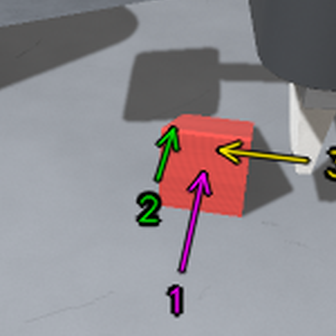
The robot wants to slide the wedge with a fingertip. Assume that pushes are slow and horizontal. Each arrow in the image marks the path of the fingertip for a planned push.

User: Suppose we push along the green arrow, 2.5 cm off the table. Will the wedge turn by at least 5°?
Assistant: Yes.
